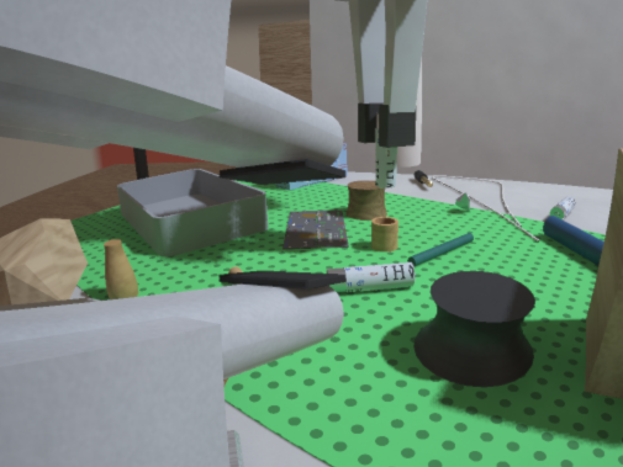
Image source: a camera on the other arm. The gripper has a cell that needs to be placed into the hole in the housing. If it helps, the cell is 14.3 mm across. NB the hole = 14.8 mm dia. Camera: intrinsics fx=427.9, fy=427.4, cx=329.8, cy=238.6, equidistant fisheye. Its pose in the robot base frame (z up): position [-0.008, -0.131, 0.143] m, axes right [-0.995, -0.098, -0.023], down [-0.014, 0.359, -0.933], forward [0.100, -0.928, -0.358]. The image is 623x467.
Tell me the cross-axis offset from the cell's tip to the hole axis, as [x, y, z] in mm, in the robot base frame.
[0.0, 0.0, 0.0]
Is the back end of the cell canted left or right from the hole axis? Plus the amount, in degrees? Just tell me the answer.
right, 0.6°
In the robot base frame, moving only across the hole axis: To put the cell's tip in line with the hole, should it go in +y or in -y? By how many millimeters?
Can't tell exactly from this view: somewhere between 3.0 mm -y and 9.0 mm +y. I'd look again from closer, or from another side.
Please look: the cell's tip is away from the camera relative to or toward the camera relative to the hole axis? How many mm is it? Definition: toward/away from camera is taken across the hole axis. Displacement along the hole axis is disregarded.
Unclear from this view: somewhere between 3.0 mm toward and 9.0 mm away. I'd look again from closer, or from another side.
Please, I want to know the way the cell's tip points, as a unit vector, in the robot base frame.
[0.01, -0.02, -1.00]
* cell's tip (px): (385, 185)
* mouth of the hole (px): (385, 221)
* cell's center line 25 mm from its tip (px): (386, 149)
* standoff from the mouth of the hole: 25.6 mm
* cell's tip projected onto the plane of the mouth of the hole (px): (385, 220)
